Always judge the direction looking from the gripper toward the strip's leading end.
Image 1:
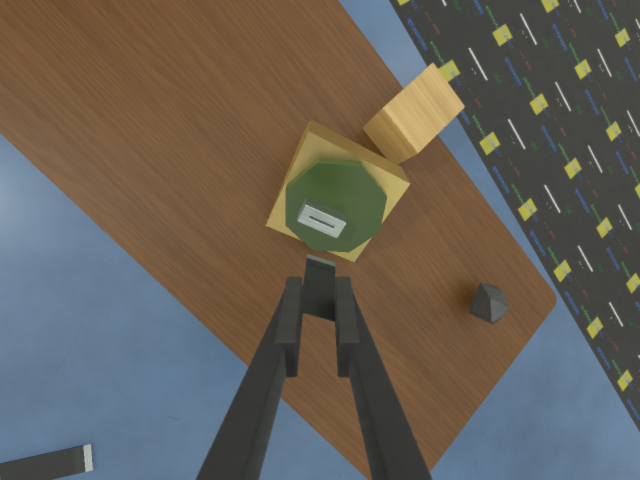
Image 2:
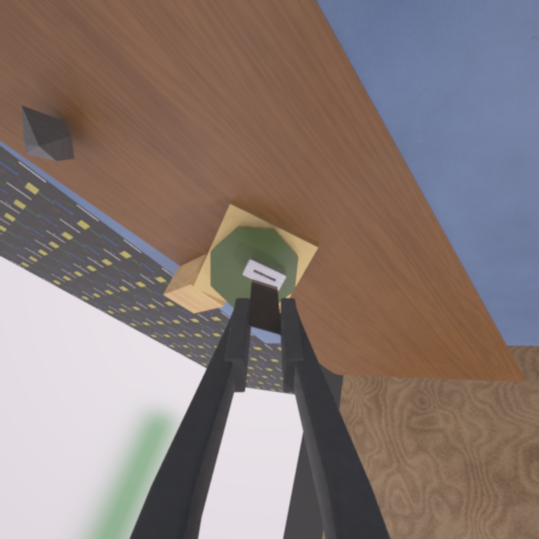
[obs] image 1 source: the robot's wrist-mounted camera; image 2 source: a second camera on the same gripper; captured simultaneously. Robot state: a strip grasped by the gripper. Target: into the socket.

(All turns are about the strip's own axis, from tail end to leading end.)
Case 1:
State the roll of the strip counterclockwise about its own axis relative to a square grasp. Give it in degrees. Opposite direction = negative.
-20
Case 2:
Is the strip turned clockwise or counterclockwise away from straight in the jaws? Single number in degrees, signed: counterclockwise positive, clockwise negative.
-20
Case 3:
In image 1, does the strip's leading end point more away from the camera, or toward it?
away
